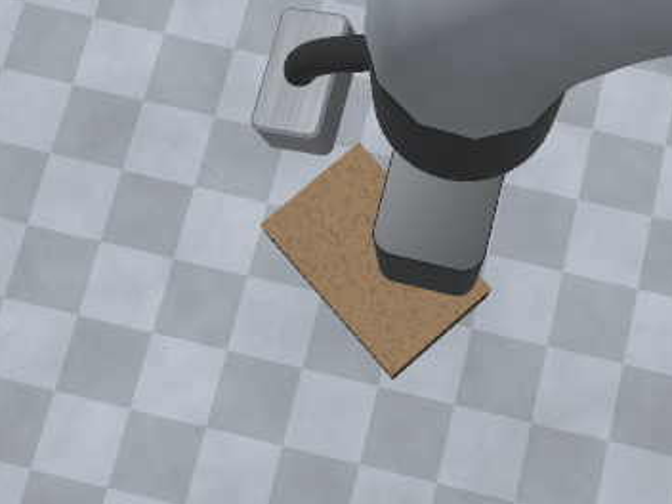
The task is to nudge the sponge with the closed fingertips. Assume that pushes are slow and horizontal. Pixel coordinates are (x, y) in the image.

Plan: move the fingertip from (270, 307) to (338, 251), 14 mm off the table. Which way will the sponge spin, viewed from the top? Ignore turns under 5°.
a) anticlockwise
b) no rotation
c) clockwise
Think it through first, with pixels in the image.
In the image, it goes mostly right.
The center of mass is at (376, 261).
The push's line passes above the center of mass.
Pushing right, above the center of mass, turns it clockwise.
Answer: c
